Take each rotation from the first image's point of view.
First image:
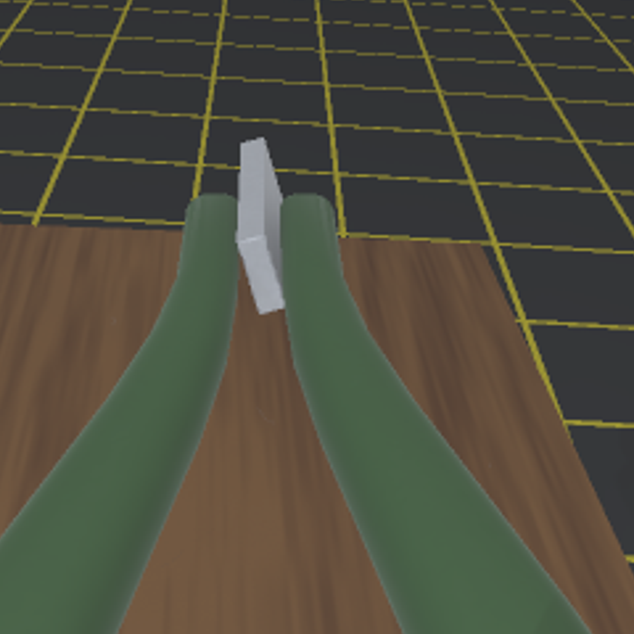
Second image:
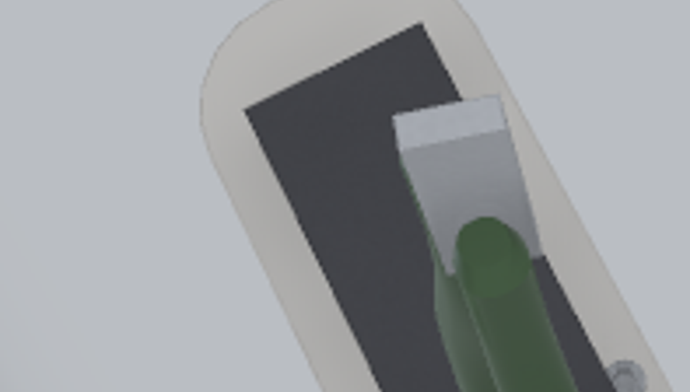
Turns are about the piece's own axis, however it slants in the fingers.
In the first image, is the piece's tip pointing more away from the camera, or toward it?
away

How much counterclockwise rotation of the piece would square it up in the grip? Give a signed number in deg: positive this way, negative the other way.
-16
